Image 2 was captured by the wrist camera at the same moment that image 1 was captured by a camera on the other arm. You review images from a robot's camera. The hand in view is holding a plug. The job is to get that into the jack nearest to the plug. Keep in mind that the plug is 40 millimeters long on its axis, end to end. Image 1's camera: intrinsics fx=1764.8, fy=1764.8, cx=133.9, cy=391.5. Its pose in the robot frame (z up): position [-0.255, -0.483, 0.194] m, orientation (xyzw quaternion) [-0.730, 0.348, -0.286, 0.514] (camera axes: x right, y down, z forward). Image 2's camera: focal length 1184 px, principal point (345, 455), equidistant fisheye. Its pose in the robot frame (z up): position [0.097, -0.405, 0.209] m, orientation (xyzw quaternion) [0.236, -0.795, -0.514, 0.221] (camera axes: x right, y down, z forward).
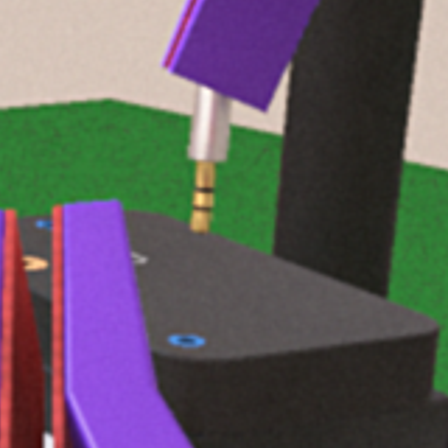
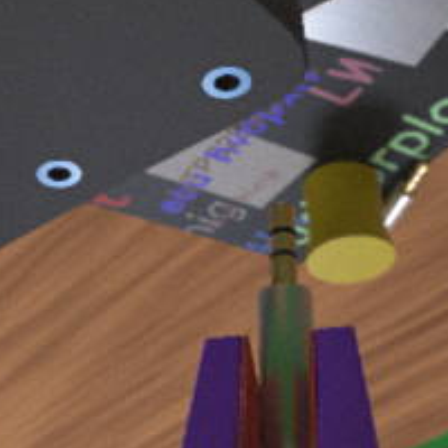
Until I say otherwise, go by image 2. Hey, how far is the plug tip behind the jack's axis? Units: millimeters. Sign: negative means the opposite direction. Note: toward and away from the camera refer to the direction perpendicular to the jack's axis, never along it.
-0.8
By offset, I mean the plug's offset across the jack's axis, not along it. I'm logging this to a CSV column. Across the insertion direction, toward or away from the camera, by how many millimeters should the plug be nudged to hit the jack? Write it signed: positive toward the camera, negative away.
-0.8
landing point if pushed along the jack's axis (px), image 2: (268, 75)
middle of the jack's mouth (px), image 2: (226, 82)
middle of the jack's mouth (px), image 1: (186, 340)
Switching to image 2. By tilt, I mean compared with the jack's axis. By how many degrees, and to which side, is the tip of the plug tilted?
3° to the right
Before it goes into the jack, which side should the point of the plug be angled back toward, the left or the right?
It should be angled back toward the left.
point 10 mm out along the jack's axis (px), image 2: (230, 137)
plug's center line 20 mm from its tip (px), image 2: (286, 339)
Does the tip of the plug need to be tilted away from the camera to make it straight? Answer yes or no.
no
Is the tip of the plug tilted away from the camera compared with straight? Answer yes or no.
yes
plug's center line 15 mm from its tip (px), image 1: (208, 153)
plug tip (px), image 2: (282, 207)
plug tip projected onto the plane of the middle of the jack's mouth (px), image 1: (191, 349)
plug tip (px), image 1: (200, 232)
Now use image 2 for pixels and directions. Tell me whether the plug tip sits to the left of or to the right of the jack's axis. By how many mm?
right, 6.0 mm
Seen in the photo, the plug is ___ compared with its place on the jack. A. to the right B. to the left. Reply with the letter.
A
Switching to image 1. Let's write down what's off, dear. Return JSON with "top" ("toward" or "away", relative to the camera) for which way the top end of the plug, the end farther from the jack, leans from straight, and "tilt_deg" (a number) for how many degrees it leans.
{"top": "away", "tilt_deg": 3}
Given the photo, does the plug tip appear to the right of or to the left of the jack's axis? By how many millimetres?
right, 1.1 mm
